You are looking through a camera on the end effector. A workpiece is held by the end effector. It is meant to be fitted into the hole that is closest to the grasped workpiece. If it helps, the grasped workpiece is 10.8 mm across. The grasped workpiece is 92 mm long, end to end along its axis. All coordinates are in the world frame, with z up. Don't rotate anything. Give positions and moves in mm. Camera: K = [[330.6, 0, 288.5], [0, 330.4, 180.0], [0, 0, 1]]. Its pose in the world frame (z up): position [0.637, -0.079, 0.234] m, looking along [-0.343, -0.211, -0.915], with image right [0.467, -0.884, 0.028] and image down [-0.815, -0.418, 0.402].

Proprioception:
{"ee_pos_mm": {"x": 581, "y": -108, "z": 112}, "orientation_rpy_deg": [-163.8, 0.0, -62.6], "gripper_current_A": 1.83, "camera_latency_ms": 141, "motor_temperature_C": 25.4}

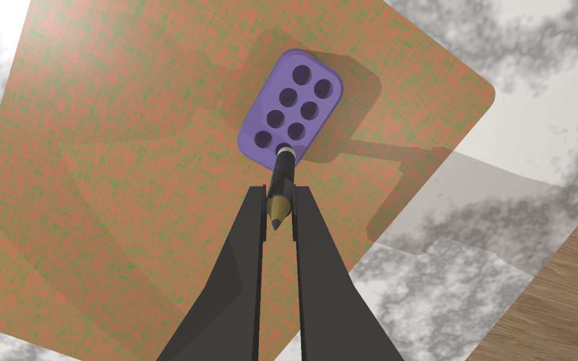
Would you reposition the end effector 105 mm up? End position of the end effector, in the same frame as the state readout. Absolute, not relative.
{"x": 581, "y": -108, "z": 217}
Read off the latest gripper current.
1.83 A
